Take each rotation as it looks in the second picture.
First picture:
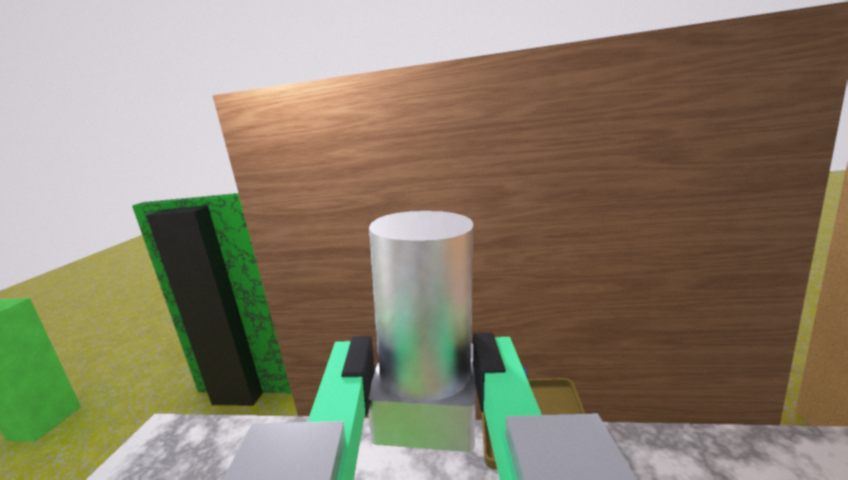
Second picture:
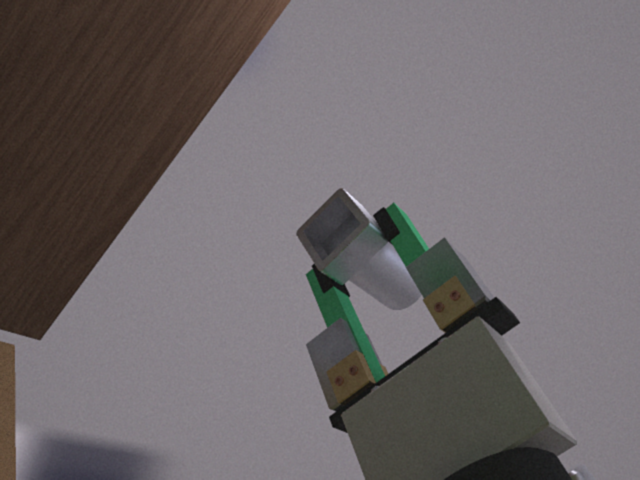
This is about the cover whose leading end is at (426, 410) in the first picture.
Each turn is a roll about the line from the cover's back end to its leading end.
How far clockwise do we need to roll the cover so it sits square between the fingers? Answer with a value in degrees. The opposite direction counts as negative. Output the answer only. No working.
+7
